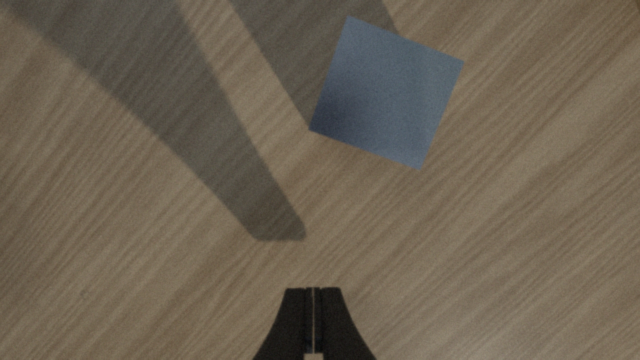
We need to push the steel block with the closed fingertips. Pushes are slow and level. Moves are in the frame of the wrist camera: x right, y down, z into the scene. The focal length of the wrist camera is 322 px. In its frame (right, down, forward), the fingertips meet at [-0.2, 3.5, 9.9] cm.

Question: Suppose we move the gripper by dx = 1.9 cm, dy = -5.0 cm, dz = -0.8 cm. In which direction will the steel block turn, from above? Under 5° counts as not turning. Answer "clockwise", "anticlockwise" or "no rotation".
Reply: anticlockwise

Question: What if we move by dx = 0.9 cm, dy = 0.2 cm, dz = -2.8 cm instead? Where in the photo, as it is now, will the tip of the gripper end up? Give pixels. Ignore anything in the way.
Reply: [351, 347]

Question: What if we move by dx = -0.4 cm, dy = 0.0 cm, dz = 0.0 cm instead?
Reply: [300, 293]

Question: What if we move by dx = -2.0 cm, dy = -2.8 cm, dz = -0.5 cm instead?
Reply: [243, 203]
